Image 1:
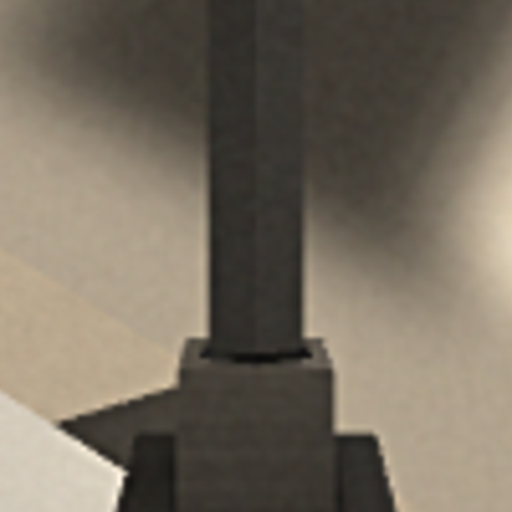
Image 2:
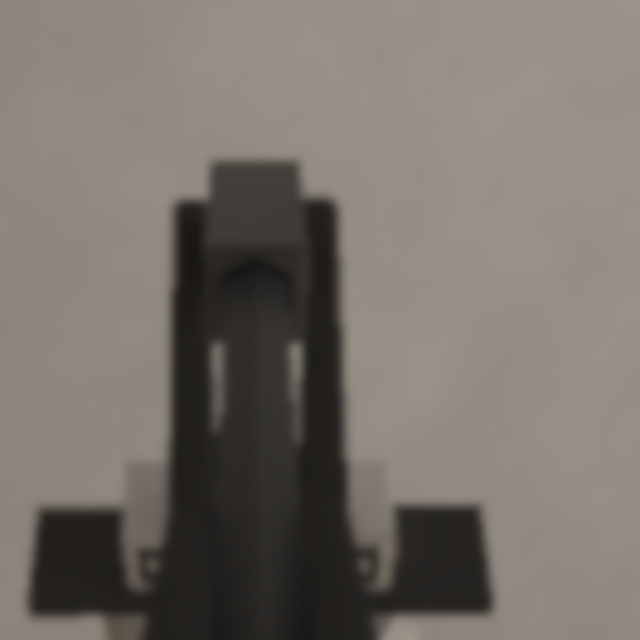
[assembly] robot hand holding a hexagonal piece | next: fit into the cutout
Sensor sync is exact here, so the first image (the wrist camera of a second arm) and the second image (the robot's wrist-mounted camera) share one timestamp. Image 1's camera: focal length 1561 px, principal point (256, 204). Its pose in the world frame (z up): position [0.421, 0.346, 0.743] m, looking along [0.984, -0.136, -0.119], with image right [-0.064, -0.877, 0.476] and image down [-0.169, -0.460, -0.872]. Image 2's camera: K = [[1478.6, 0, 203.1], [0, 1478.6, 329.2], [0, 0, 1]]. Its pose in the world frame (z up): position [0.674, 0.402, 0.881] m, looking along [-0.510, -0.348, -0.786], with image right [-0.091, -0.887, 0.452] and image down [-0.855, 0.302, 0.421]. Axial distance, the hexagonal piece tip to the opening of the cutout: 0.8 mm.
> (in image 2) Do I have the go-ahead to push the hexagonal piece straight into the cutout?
Yes. It's lined up and straight, so slide it straight in.
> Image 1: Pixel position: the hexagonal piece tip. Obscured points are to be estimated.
(255, 343)
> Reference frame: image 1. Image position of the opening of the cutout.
(255, 352)
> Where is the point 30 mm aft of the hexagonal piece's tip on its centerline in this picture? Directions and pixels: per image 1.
(255, 32)
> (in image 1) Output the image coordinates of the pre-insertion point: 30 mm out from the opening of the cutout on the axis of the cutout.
(255, 41)
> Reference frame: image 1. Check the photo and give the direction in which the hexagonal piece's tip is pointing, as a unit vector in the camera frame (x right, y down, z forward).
[0.00, 1.00, 0.10]
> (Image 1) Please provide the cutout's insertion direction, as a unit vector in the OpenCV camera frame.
[0.00, 1.00, 0.10]
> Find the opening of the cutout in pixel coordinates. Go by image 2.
(256, 295)
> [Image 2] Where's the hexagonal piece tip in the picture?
(256, 298)
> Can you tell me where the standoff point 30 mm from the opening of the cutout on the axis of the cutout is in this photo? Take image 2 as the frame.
(257, 397)
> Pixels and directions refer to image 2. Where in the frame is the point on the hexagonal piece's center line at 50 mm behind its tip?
(258, 486)
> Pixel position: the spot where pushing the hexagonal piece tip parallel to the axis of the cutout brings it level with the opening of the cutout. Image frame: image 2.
(256, 295)
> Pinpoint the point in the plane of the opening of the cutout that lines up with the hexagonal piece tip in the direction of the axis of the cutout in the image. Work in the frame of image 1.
(255, 352)
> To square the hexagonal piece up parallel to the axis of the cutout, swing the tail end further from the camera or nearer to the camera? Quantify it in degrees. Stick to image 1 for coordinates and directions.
0 deg
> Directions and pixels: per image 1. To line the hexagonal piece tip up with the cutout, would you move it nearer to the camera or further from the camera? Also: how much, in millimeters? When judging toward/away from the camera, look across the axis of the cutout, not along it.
0 mm
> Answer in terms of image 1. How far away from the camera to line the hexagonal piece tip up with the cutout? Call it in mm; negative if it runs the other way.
0
